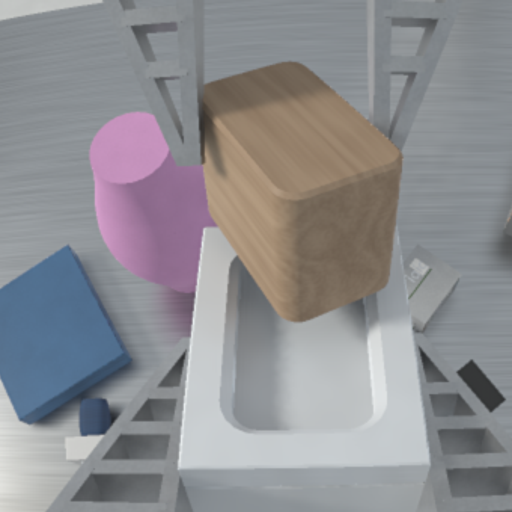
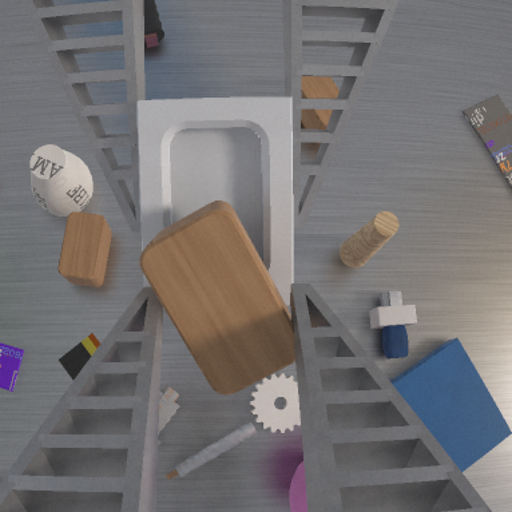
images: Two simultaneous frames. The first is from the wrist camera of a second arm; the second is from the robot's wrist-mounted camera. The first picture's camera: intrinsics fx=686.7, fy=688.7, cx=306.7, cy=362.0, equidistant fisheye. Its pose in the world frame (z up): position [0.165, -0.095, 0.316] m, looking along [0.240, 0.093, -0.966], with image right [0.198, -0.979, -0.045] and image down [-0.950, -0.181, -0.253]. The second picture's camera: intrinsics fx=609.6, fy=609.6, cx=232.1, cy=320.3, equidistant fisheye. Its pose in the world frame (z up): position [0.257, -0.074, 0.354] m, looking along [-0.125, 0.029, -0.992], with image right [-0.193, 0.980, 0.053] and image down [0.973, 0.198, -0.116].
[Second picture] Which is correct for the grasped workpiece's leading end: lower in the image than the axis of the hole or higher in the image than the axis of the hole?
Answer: lower
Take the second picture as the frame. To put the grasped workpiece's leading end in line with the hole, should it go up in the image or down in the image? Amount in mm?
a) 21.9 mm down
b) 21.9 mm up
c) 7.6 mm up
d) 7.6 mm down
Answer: b
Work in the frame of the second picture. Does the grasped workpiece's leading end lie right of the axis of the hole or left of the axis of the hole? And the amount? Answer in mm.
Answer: right, 1.8 mm
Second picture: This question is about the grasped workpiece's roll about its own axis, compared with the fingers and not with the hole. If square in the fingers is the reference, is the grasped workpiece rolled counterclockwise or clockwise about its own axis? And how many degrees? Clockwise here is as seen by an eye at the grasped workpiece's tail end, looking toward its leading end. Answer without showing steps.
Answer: counterclockwise, 28 degrees
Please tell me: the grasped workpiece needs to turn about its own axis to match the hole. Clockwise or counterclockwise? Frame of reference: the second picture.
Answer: clockwise
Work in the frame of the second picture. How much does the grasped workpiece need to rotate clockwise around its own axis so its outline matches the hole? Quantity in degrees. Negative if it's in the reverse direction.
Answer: 28
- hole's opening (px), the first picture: (302, 328)
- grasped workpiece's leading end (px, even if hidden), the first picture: (294, 243)
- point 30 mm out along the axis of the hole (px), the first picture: (300, 214)
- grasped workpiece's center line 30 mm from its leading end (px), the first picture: (291, 128)
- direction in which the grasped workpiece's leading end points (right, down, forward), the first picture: [0.00, 0.60, 0.80]
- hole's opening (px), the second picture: (216, 203)
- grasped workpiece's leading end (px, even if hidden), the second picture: (222, 279)
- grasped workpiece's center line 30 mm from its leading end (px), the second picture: (222, 303)
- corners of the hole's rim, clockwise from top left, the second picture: (167, 128), (262, 126), (264, 278), (172, 280)
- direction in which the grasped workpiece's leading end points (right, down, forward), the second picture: [-0.01, -0.26, 0.96]
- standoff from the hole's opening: 2.5 mm
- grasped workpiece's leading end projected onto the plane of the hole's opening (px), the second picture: (222, 278)
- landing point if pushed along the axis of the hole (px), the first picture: (294, 251)
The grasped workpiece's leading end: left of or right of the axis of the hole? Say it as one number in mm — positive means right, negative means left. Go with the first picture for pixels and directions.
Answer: -1.2
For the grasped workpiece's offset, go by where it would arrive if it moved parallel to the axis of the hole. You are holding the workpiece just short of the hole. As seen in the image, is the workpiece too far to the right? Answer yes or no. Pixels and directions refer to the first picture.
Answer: No
